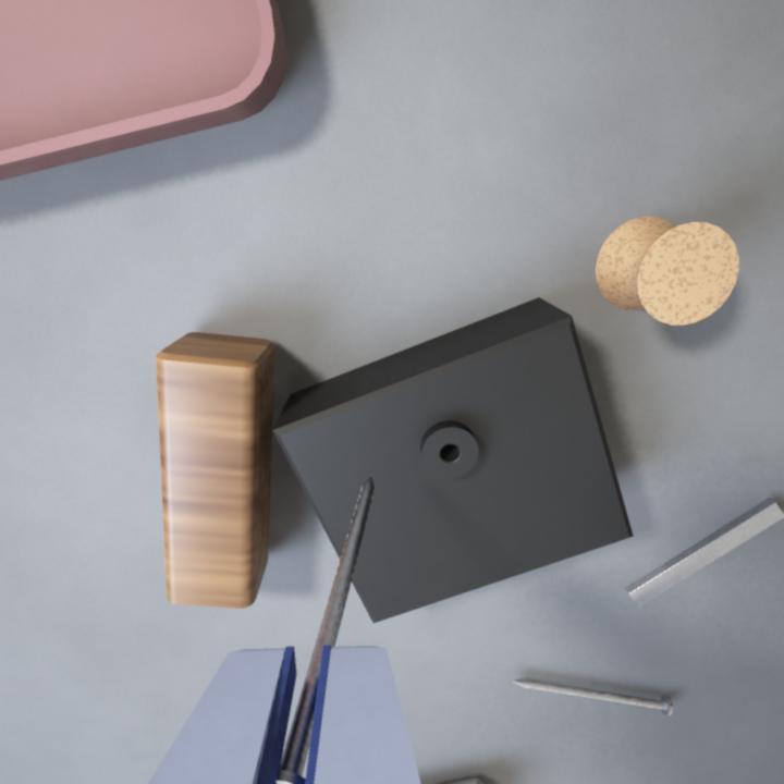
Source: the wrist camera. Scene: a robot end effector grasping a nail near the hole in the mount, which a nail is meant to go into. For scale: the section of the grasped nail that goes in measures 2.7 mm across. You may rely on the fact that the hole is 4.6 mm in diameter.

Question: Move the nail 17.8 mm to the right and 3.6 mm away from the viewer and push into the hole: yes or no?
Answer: No. Tilt the nail's tail end 9° to the right and 5° toward the viewer, pivoting on its tip. Then make that move, and push it straight in.

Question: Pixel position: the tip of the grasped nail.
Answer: (371, 477)

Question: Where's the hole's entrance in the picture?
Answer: (450, 453)

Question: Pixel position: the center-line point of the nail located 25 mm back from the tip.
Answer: (347, 564)

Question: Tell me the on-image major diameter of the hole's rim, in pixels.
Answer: 20

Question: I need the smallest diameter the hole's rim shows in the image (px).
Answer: 18

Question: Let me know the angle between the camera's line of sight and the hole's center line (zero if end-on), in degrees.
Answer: 27

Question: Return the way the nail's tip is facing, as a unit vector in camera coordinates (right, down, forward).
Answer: [0.12, -0.43, 0.90]

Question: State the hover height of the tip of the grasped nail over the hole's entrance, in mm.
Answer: 13.5

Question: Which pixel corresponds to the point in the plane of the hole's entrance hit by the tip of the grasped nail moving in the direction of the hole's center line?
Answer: (372, 449)

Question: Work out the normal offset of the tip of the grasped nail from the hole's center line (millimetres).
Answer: 18.2
